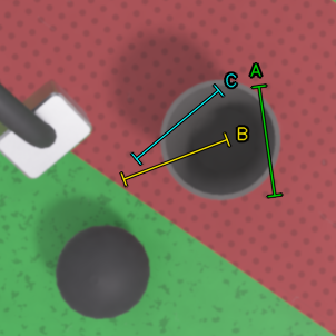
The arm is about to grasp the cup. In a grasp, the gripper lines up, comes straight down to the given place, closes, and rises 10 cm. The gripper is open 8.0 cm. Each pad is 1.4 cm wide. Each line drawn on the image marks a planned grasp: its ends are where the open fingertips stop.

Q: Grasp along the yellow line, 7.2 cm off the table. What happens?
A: It's held firmly, and lifts cleanly.
